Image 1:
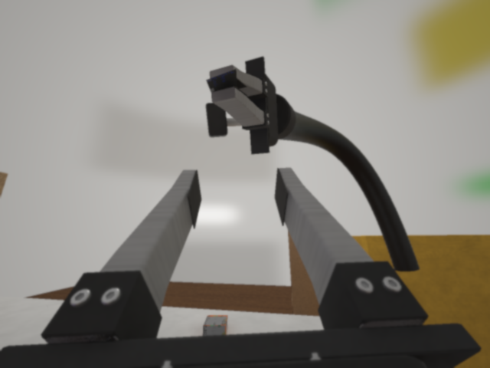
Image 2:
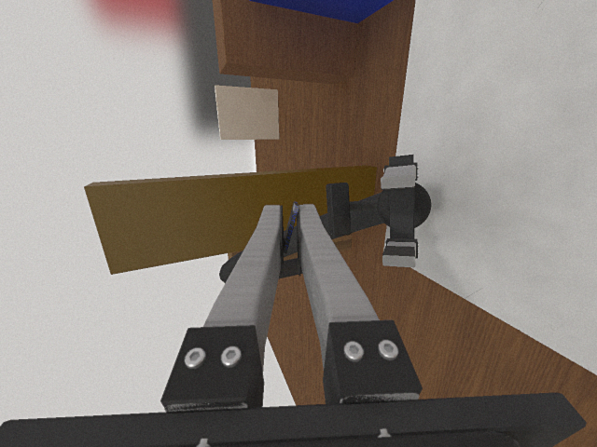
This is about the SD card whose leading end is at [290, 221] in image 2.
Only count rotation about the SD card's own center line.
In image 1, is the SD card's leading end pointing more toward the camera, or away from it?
toward

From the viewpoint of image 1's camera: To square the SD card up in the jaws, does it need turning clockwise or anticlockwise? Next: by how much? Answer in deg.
16 degrees clockwise

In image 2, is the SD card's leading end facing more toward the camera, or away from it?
away

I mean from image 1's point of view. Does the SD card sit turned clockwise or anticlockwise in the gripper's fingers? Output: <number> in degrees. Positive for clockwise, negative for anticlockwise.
-16
